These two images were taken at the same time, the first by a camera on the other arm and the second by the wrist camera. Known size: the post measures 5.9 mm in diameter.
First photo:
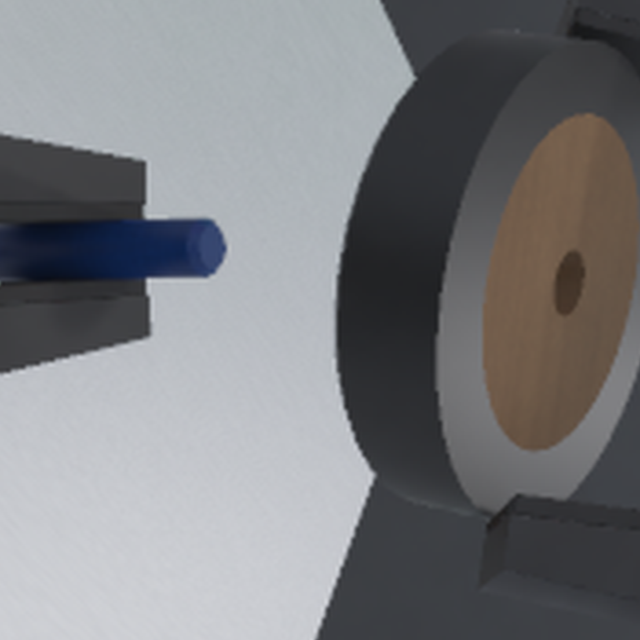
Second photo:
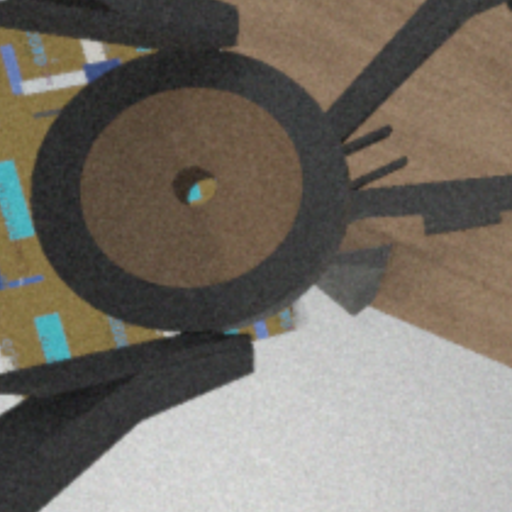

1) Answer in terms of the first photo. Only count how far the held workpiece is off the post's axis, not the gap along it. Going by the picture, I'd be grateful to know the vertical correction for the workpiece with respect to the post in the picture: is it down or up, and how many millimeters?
Up, 2 mm
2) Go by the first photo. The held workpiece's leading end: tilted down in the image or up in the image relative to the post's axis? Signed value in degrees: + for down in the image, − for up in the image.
-10
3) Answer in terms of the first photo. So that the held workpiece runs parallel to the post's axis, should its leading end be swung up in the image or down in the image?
down
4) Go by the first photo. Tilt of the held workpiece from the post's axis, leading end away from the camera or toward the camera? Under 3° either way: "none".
away
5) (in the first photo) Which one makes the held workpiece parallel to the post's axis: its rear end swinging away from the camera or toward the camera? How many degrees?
away, 6°
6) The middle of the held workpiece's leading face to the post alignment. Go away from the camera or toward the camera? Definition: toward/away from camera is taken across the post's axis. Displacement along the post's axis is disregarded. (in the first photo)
away
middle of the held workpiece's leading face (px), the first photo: x=474, y=266
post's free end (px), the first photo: x=213, y=247
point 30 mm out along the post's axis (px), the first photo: x=500, y=238
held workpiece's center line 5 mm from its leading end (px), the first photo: x=522, y=274
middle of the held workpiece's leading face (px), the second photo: x=209, y=197
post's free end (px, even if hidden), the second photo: x=249, y=209
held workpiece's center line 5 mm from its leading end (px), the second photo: x=202, y=191
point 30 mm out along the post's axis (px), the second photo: x=208, y=214
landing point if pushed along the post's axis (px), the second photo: x=247, y=195
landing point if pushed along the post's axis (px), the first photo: x=208, y=272
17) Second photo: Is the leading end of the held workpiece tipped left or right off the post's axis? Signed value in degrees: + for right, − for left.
-1
